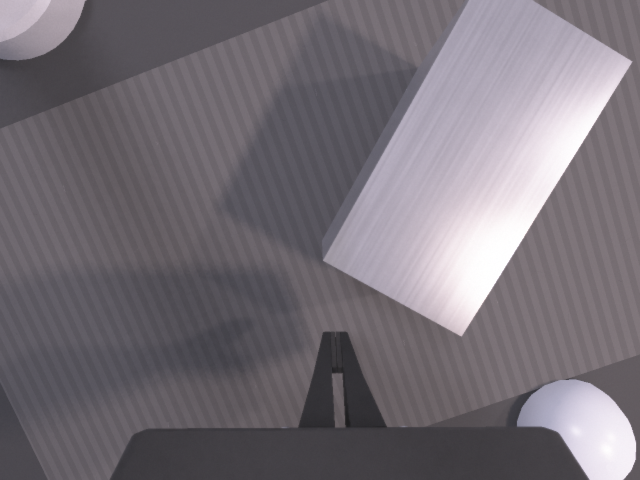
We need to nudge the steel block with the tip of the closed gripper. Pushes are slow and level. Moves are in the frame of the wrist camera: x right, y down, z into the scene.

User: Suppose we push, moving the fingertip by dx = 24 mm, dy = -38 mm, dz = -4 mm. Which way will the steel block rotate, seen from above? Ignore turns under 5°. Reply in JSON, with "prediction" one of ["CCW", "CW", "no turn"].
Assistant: {"prediction": "no turn"}

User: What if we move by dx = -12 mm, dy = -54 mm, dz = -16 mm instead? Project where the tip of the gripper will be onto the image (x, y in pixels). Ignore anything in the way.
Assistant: [309, 217]

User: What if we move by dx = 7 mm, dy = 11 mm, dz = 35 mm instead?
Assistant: [343, 335]

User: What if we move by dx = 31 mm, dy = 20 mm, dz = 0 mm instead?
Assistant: [400, 377]

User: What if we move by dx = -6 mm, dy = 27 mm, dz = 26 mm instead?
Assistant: [321, 368]
